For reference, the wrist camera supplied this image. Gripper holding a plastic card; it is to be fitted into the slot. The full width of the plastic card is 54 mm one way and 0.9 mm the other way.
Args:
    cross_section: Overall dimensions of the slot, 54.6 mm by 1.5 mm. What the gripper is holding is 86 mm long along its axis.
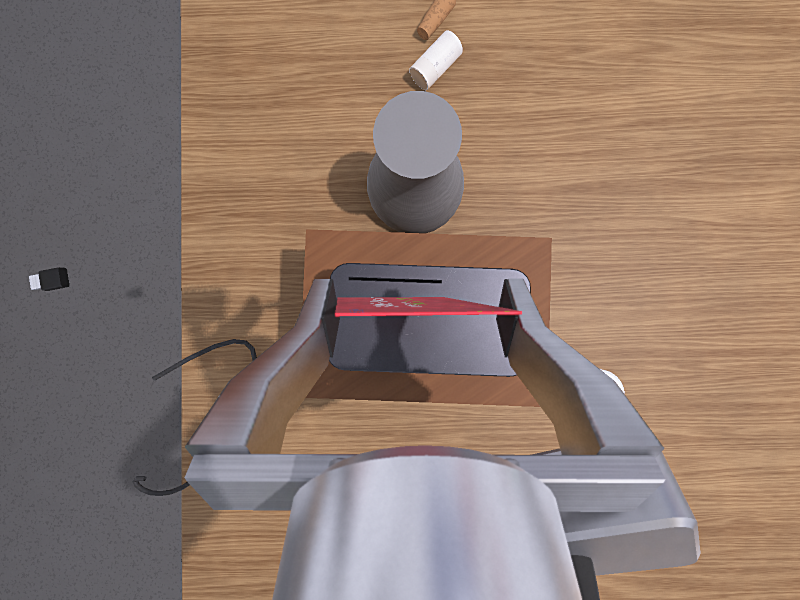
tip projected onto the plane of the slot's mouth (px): [395, 299]

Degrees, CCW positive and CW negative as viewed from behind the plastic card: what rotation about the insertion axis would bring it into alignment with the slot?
-2°
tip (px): [392, 298]
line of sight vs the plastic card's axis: 8°

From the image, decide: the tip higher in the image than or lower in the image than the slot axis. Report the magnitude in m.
0.0114 m lower

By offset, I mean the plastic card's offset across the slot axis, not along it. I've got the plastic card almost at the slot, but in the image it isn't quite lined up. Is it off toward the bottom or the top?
bottom
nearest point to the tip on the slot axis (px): [392, 275]

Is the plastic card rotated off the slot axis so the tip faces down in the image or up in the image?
up

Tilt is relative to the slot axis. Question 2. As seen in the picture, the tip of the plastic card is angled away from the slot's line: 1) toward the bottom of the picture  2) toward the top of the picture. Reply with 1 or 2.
2
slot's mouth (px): [395, 280]

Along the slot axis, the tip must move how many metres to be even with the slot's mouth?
Can't tell exactly when looking along the axis: roughly 0.0150 to 0.0380 m. A side view would help.

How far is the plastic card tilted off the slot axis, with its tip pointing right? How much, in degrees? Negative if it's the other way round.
-10
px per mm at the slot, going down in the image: 1.7
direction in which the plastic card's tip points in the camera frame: [-0.17, -0.04, 0.98]
